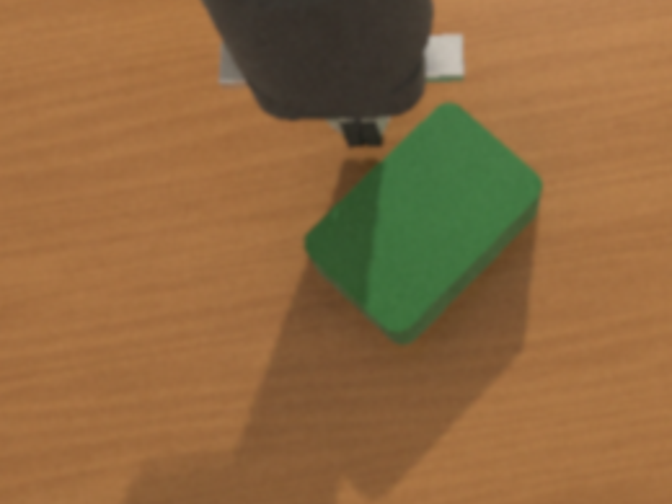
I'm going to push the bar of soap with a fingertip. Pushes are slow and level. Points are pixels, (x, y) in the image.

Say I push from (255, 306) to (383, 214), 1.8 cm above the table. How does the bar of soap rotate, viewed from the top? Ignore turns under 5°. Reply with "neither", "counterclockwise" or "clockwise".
clockwise
